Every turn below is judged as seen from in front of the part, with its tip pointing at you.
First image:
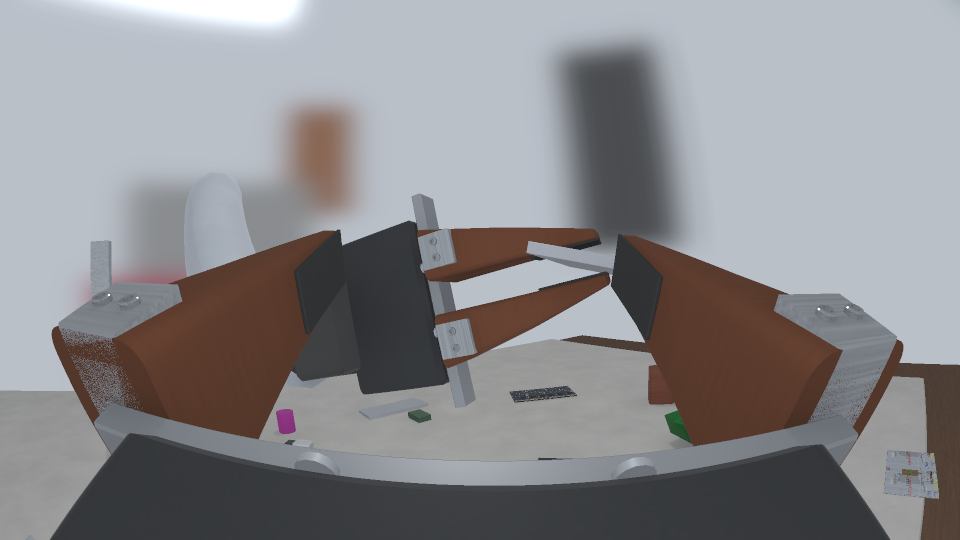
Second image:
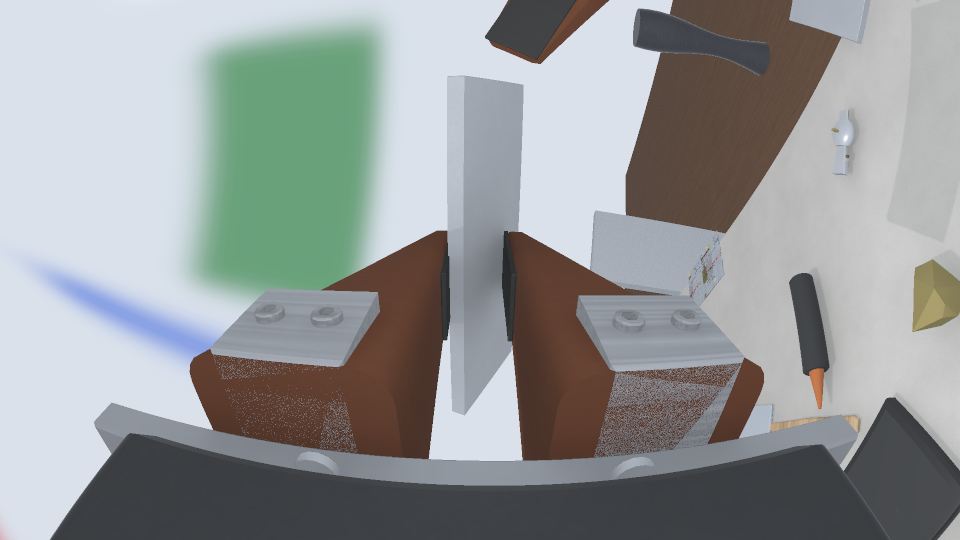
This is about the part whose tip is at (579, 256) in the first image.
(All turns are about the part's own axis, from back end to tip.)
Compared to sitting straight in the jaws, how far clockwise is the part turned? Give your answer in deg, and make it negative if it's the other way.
25

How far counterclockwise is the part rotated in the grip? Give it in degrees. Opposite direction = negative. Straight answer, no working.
-25

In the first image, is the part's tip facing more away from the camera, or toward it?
toward
